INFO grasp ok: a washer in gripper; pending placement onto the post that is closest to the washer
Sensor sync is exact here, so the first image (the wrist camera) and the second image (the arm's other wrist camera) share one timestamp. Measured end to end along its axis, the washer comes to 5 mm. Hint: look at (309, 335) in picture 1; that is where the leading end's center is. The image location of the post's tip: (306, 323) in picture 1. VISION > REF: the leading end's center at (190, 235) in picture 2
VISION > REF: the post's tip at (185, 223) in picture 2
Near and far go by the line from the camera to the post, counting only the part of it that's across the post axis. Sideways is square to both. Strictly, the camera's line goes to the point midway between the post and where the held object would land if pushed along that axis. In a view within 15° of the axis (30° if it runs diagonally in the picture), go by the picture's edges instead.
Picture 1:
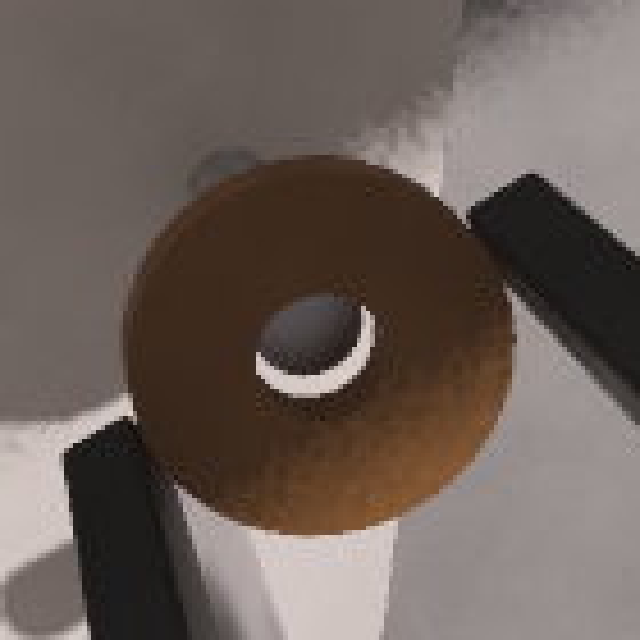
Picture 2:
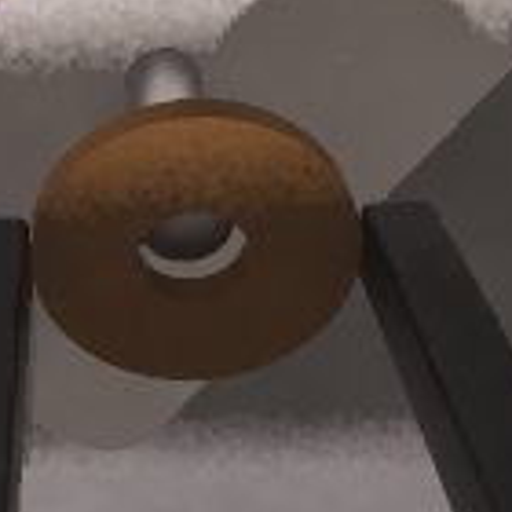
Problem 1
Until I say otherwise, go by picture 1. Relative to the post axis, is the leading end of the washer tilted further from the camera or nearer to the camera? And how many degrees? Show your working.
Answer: If it were straight, the washer would be seen about 31° from end-on
It's seen about 31° from end-on
Its back end leans 31 - 31 = 0°
=> 0 degrees
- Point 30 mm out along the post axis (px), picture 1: (395, 480)
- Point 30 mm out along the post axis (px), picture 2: (212, 387)
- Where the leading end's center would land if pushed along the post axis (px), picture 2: (188, 223)
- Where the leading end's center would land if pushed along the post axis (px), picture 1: (303, 324)
